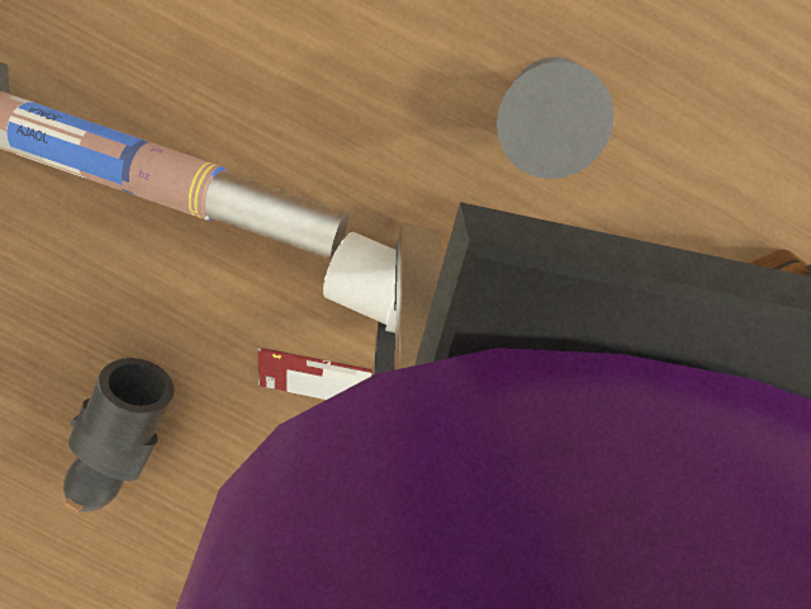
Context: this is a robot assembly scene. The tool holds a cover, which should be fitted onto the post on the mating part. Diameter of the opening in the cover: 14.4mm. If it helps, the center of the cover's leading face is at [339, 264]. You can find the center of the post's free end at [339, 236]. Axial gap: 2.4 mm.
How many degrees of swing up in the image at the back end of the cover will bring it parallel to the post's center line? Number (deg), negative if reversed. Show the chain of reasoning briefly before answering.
Leading end at [339, 264]
10 mm back along its center line: [372, 279]
If it were straight, that would be at [373, 276]
The difference has a component of 2.8 px down in the image
At about 3.69 px/mm, that's 2.8 / 3.69 = 0.8 mm
Its back end leans asin(0.8 / 10) = 5° that way, so its leading end points up in the image
Answer: +5

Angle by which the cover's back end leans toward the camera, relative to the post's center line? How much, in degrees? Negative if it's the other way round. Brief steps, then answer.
If it were straight, the cover would be seen about 80° from end-on
It's seen about 76° from end-on
Its back end leans 80 - 76 = 4° toward the camera, so its leading end points away from the camera
Answer: +4

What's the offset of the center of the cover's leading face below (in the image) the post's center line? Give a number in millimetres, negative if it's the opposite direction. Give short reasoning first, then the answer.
Leading end at [339, 264], post at [339, 236]
Gap along the axis ≈ 2.4 mm
Pushed straight on, it lands at [331, 261]
Its miss has a component of 26.9 px down in the image
Scale that way ≈ 3.68 px/mm
Offset = 26.9 / 3.68 = 7.3 mm
Answer: +7.3

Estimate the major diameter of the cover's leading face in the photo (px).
71

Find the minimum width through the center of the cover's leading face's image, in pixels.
17

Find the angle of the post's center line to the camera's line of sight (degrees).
79

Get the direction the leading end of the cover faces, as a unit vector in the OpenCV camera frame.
[-0.91, -0.40, 0.11]
